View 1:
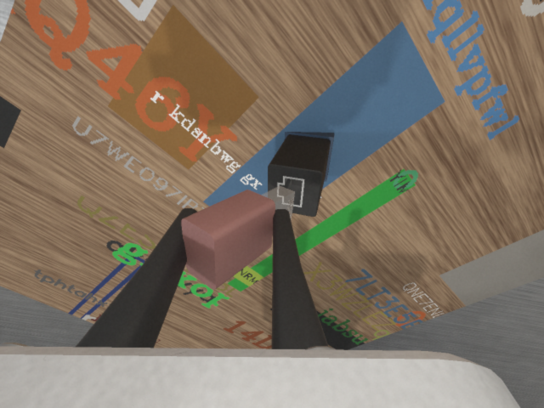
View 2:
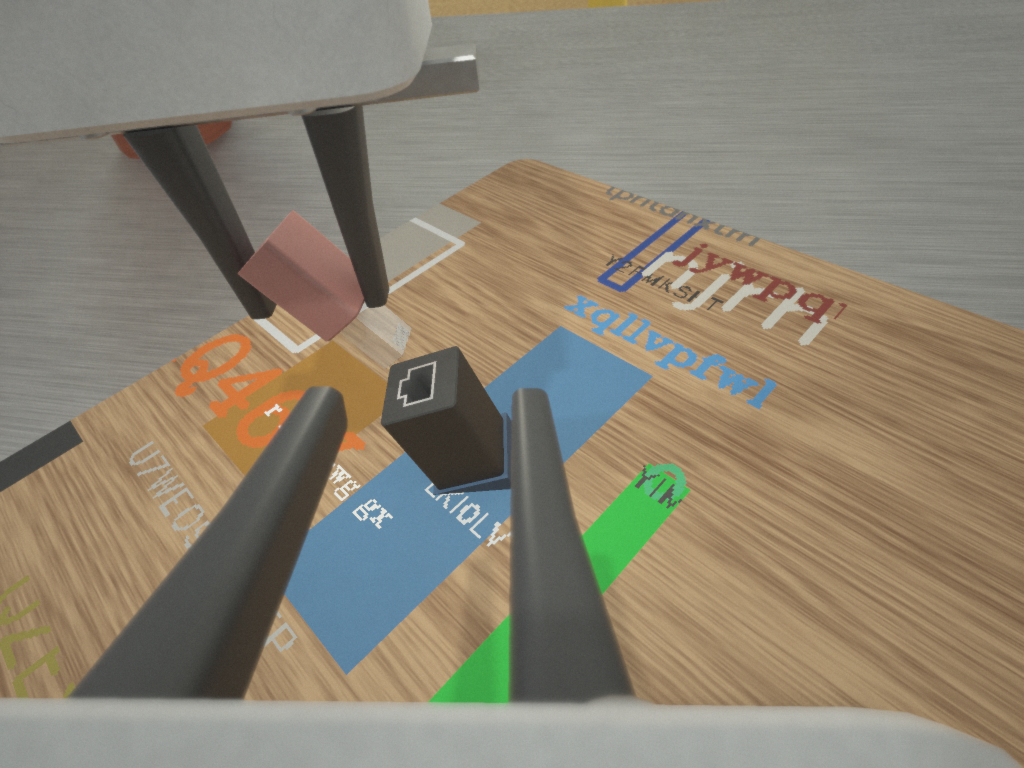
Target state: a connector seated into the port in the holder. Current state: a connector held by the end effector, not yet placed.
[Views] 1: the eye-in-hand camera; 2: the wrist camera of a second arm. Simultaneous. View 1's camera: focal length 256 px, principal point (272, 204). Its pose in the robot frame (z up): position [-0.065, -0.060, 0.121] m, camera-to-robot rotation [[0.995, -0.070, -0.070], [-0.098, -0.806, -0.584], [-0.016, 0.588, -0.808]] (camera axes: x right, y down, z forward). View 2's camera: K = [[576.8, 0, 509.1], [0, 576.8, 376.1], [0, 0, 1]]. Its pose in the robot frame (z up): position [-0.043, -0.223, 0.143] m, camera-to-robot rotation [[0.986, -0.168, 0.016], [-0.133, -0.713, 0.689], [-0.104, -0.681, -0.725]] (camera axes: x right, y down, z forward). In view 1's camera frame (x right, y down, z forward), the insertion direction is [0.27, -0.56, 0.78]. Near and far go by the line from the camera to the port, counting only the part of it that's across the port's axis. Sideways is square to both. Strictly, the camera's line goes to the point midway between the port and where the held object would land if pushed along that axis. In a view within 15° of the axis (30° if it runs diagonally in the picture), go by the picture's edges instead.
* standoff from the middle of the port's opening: 11.3 mm
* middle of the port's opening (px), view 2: (420, 383)
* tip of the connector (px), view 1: (285, 202)
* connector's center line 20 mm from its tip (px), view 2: (335, 296)
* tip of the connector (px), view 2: (399, 348)
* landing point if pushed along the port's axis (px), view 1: (292, 186)

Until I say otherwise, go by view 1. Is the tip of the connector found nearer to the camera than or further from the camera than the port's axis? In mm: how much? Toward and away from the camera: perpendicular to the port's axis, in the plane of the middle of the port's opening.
2.2 mm nearer

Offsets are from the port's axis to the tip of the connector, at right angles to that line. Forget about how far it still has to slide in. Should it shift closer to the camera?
No
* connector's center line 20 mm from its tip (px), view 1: (248, 225)
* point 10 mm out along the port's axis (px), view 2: (401, 358)
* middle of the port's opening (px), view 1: (292, 192)
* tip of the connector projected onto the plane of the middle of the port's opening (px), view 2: (420, 377)
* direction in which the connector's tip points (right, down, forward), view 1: [0.60, -0.34, 0.72]
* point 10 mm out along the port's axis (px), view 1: (287, 206)

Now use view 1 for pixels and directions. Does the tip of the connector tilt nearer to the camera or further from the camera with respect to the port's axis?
further

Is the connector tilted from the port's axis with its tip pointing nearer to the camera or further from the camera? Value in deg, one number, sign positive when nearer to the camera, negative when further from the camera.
-3

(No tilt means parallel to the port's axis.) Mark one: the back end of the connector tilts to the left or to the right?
left

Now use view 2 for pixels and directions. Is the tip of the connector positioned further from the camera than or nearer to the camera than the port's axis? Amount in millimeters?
2.2 mm further

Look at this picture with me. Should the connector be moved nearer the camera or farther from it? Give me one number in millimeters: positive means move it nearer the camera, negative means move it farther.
+2.2 mm
